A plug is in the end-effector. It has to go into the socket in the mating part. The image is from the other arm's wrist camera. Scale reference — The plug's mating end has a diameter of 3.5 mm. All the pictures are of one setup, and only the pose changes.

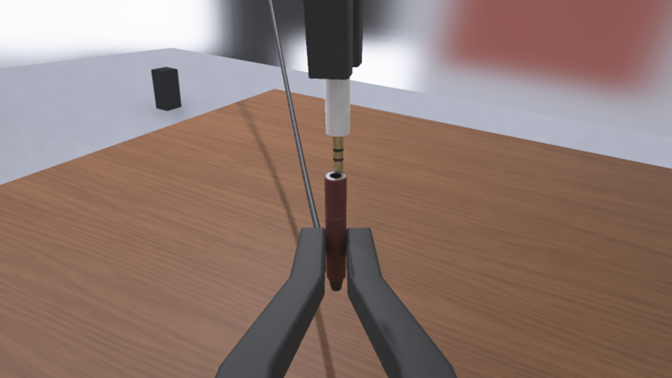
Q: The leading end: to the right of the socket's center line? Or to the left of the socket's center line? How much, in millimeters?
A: 1.0 mm right
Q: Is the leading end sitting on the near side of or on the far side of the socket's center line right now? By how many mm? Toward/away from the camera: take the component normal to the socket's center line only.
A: 3.6 mm to the far side
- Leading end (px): x=338, y=170
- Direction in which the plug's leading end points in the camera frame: [0.02, 0.88, 0.48]

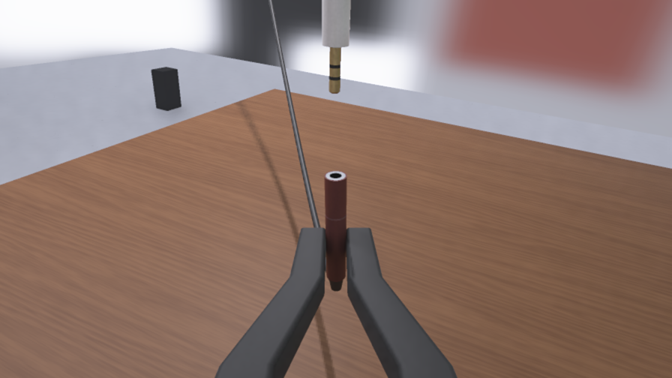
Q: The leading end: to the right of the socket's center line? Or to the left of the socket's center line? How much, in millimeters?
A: 0.2 mm left
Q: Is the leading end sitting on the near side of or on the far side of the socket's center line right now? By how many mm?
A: 3.2 mm to the far side
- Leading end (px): x=334, y=92
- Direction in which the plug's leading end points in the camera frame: [-0.02, 0.86, 0.50]

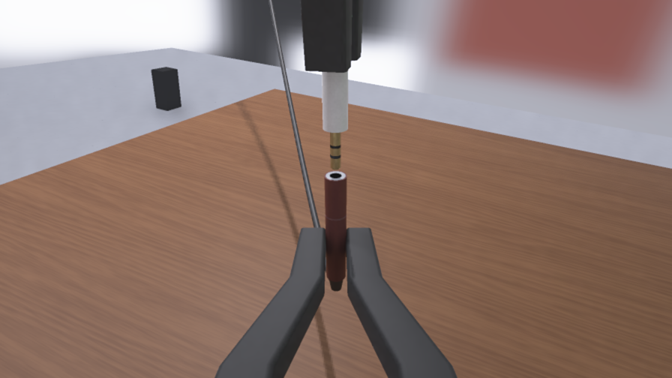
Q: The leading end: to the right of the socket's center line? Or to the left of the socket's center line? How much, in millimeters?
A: 0.0 mm
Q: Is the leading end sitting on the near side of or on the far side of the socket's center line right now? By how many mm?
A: 0.0 mm
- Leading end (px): x=335, y=168
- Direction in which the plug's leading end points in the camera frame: [0.00, 0.88, 0.48]

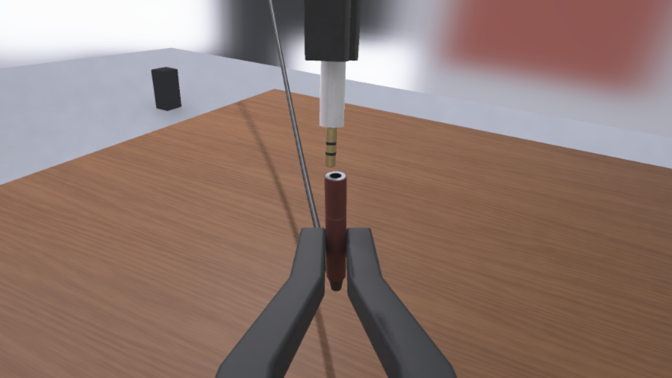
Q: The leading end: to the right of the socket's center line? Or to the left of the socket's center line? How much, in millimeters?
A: 1.7 mm left
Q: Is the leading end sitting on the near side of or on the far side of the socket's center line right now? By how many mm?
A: 1.6 mm to the far side
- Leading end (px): x=330, y=166
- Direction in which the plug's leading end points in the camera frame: [-0.03, 0.94, 0.34]

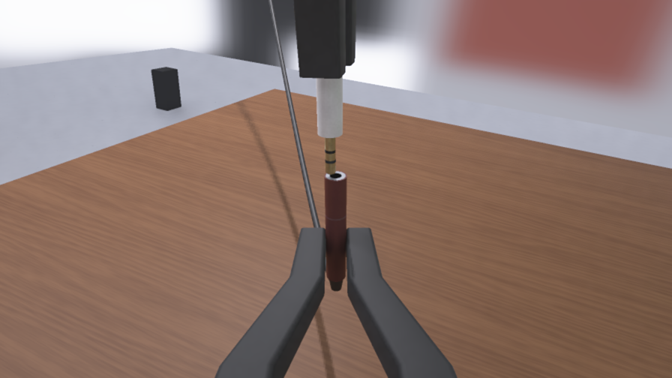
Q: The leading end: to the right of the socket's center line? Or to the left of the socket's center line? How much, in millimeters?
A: 1.7 mm left
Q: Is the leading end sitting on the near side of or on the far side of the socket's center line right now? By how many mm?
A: 0.6 mm to the near side
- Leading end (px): x=330, y=173
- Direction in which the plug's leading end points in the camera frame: [0.00, 0.88, 0.48]

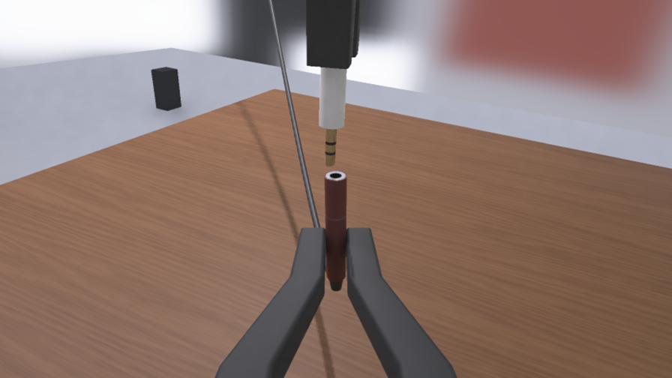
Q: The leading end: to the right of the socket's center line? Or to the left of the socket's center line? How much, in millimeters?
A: 1.9 mm left
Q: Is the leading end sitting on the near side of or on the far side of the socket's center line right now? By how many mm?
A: 0.4 mm to the far side
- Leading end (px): x=329, y=164
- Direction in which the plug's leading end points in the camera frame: [-0.04, 0.87, 0.49]
